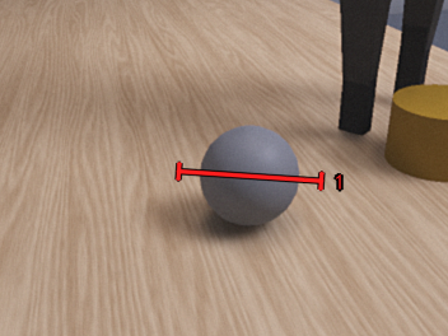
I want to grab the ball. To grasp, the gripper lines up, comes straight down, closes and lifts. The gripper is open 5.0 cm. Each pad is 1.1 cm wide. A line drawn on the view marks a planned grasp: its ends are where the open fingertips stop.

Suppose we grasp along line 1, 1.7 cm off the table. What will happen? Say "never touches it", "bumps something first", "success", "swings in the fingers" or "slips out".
success
